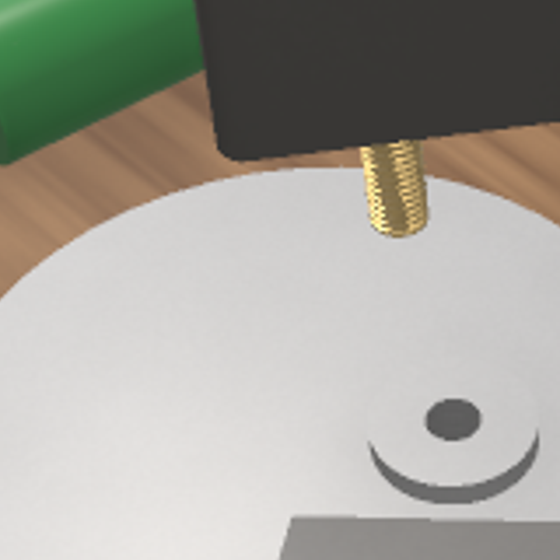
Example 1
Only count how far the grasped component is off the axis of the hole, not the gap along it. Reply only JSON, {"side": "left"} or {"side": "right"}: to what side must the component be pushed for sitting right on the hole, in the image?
{"side": "right"}

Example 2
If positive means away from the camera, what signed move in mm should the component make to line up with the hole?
-2.0 mm

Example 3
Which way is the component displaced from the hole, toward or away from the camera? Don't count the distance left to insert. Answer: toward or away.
away
